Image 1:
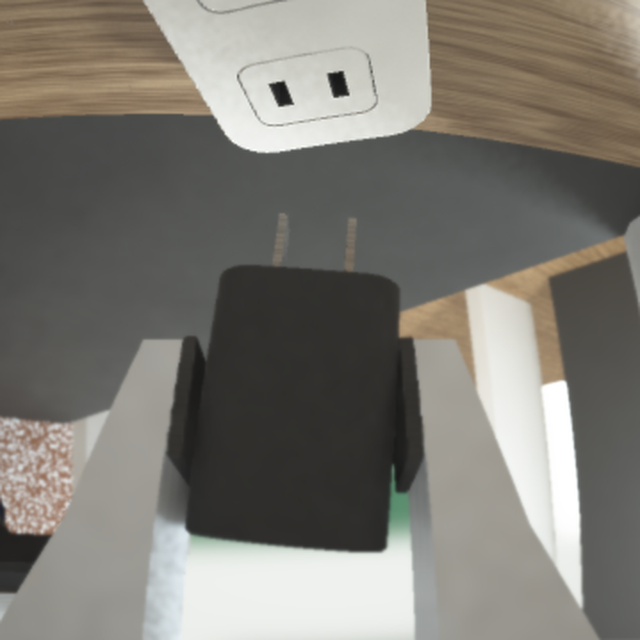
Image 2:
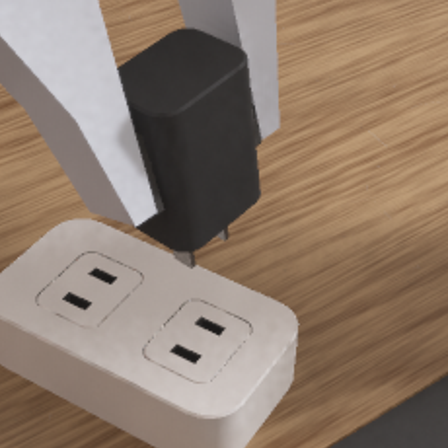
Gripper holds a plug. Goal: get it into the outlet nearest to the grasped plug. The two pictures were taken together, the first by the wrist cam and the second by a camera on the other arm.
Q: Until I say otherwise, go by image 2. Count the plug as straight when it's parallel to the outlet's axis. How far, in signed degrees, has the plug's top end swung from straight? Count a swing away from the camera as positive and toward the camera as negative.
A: -3°
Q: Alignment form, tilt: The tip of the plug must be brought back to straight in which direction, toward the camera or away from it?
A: The tip must be brought back 3° toward the camera.
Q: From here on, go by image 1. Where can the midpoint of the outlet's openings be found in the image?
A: (309, 89)
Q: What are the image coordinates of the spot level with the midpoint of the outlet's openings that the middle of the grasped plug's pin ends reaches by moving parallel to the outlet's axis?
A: (311, 89)
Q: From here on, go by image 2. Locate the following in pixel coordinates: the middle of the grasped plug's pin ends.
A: (202, 249)
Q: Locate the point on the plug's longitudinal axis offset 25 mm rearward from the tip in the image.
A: (191, 177)
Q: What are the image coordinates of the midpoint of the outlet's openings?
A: (198, 339)
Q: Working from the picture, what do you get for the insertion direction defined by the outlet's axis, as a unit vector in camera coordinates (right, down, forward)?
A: [-0.03, 0.77, 0.63]
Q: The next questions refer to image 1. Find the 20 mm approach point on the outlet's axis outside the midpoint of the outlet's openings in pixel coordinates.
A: (312, 163)
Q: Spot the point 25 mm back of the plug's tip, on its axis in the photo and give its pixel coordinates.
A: (305, 349)
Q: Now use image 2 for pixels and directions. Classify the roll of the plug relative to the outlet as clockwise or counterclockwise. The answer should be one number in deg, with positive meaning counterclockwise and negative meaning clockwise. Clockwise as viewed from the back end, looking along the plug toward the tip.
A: -11
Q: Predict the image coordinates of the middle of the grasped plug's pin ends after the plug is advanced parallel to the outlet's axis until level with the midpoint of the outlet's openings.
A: (199, 338)
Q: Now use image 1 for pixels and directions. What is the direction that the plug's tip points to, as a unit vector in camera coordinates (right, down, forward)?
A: [0.08, -0.94, 0.34]
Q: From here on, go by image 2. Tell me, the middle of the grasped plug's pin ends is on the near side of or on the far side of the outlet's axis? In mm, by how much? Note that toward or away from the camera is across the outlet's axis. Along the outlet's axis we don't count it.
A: 0.3 mm to the far side
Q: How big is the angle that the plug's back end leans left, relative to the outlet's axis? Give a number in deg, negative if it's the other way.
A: 7
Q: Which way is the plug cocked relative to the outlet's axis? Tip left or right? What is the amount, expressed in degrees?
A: 7° right
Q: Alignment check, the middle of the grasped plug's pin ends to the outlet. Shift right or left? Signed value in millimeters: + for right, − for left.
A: -0.4
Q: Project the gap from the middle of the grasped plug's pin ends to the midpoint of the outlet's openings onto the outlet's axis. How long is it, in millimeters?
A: 33.6 mm
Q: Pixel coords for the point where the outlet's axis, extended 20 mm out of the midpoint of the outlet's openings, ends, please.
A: (199, 287)
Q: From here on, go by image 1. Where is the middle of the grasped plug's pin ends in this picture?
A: (318, 222)
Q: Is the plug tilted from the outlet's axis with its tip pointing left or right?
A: Right
